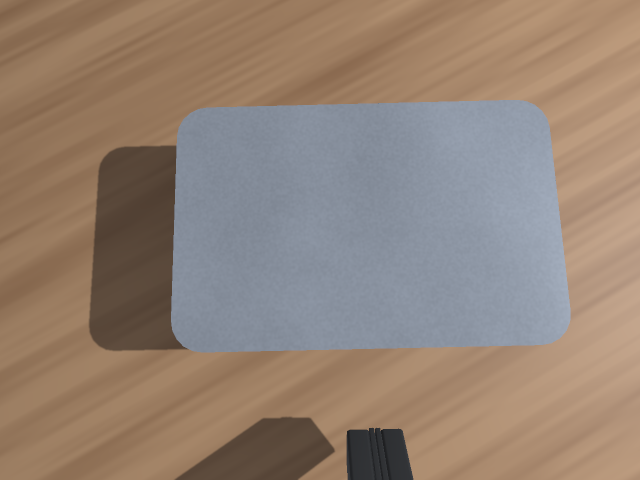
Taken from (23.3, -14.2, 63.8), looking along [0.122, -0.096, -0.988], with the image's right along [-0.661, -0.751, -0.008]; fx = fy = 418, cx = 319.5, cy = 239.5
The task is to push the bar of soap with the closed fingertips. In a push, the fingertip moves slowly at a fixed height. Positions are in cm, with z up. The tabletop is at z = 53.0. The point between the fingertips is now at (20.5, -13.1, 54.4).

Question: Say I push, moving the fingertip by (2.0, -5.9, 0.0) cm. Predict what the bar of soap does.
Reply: It slides, and turns counterclockwise by about 40° (seen from above).
